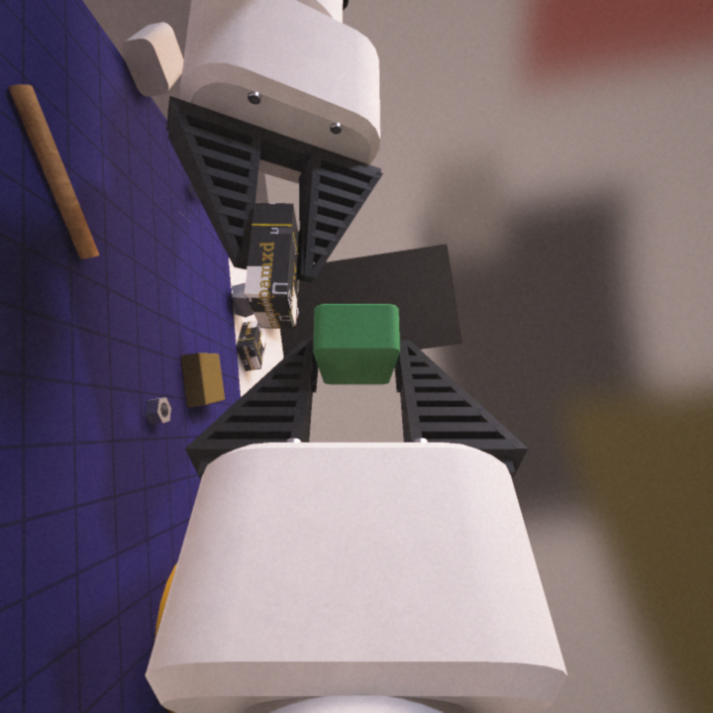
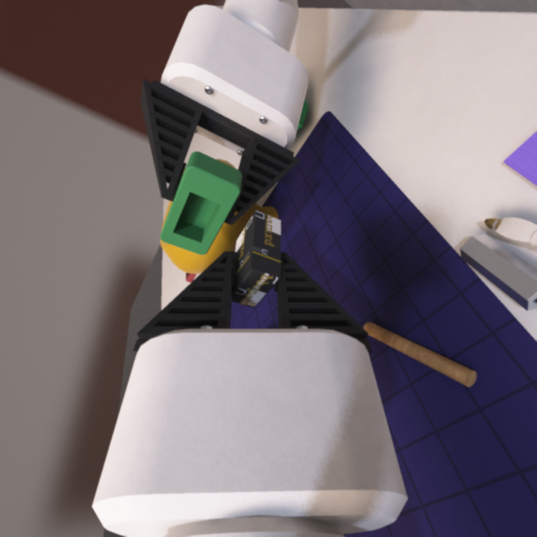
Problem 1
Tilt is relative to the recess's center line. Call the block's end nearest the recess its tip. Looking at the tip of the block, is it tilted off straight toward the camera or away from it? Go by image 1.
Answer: Toward
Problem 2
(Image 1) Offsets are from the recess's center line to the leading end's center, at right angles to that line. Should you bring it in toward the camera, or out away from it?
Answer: Out away from it
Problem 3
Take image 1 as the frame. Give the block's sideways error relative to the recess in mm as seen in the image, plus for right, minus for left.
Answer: -33.9 mm
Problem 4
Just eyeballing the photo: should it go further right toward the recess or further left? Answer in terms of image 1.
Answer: It should go further right.
